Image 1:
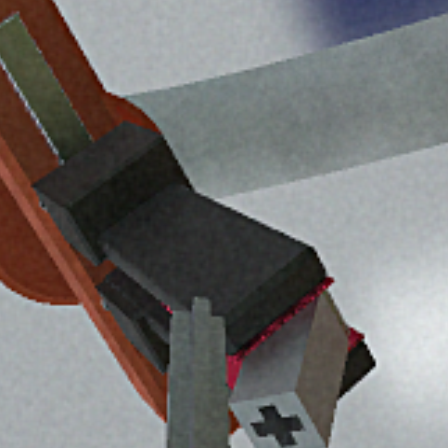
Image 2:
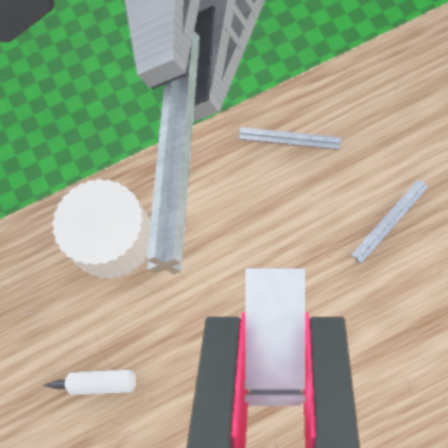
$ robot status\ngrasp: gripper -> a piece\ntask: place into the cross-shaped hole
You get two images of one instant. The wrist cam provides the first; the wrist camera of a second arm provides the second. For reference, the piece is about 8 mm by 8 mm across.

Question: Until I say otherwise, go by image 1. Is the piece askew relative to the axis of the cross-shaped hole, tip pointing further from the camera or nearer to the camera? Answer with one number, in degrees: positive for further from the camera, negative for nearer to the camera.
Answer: 12
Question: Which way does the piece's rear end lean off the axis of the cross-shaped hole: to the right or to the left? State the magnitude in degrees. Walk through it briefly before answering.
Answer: Tip at [197, 320]
20 mm back along its center line: [197, 407]
If it were straight, that would be at [155, 419]
The difference has a component of 36.0 px to the right
At about 7.46 px/mm, that's 36.0 / 7.46 = 4.8 mm
Its rear end leans asin(4.8 / 20) = 14° that way, so its tip points to the left
Answer: Right, 14 degrees
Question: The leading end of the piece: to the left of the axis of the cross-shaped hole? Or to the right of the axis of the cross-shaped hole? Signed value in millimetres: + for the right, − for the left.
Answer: -17.1
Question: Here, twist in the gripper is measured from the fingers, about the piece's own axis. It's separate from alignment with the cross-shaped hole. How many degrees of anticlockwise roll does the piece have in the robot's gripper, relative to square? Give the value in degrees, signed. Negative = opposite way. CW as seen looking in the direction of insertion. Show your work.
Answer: Across its tip, its midline runs from [172, 316] to [222, 324]
Square in the fingers, that would run from [171, 320] to [223, 320]
So it's rolled about 9° clockwise
Answer: -9
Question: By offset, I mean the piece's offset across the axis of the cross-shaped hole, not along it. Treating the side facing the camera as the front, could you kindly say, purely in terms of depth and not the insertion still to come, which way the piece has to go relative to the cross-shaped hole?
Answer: Toward the back
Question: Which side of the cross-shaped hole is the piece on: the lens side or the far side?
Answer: the lens side
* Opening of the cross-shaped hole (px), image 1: [277, 426]
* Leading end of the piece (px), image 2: [164, 266]
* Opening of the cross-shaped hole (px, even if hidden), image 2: [275, 274]
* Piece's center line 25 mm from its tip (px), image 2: [173, 170]
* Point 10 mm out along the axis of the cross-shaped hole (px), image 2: [275, 228]
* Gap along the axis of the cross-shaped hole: 1.4 mm
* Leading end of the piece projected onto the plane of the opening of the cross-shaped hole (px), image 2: [164, 272]
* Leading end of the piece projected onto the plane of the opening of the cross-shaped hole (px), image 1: [200, 314]
